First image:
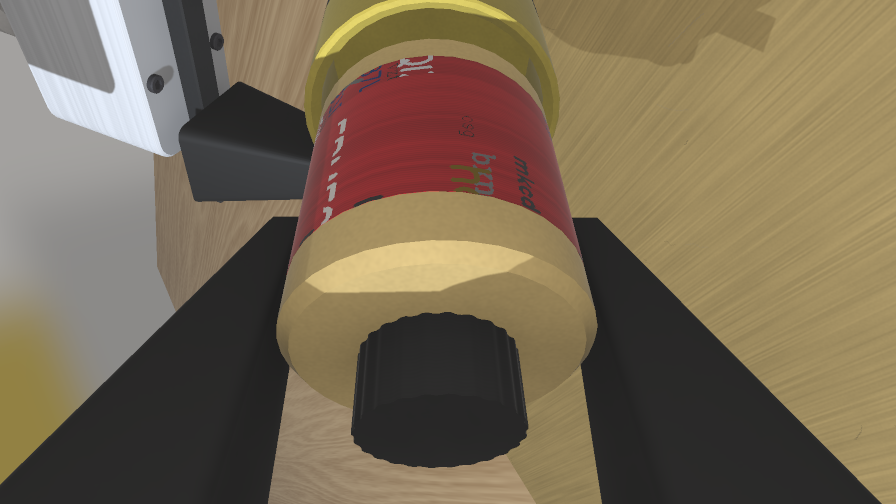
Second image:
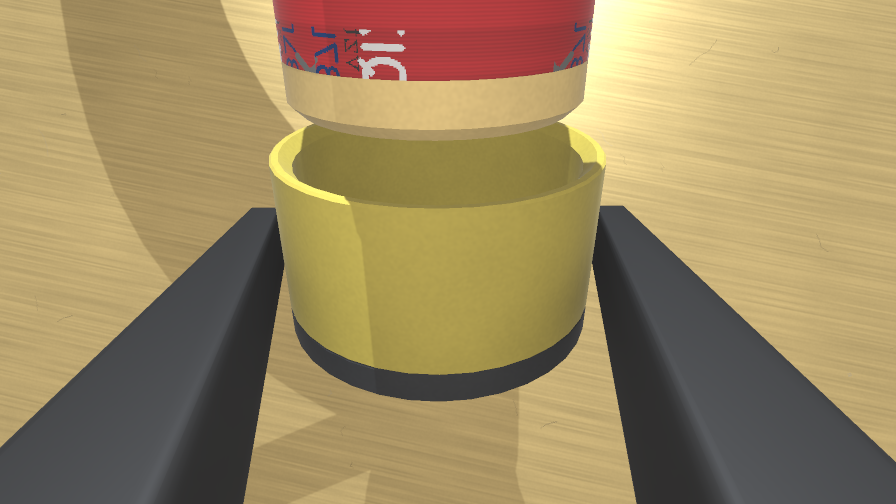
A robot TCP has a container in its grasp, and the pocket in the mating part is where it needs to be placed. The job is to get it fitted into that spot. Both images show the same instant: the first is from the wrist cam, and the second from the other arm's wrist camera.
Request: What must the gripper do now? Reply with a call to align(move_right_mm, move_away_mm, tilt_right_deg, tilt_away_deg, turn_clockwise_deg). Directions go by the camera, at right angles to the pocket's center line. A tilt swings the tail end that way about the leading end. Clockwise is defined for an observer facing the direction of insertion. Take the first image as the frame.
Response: align(0.0, 0.3, 0, 0, 0)

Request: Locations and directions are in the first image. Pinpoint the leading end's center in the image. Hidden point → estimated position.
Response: [433, 140]

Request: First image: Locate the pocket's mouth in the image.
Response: [433, 122]

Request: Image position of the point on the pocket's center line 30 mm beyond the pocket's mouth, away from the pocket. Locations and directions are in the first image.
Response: [434, 216]

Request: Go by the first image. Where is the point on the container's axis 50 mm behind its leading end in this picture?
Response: [437, 337]

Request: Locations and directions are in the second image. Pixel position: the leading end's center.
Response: [436, 102]

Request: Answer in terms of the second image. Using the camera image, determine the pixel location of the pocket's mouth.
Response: [438, 144]

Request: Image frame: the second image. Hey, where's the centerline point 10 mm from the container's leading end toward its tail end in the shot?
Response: [435, 39]

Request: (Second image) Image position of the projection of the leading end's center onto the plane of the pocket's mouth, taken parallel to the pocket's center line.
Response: [436, 144]

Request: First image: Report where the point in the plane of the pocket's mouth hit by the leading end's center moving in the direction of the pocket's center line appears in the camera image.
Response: [433, 121]

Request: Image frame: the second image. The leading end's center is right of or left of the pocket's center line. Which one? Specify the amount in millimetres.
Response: left, 0.3 mm

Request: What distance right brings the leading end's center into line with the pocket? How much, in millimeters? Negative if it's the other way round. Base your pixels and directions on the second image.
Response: 0.3
